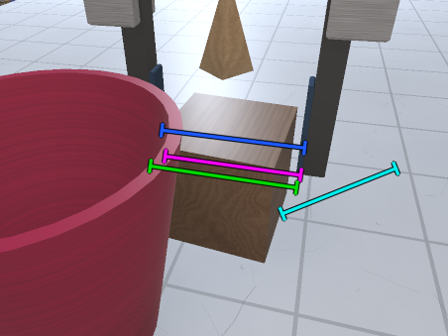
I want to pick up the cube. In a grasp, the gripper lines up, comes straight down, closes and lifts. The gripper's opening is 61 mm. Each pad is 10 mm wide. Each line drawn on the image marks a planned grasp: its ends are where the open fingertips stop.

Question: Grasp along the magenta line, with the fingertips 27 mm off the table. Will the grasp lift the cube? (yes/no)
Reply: yes
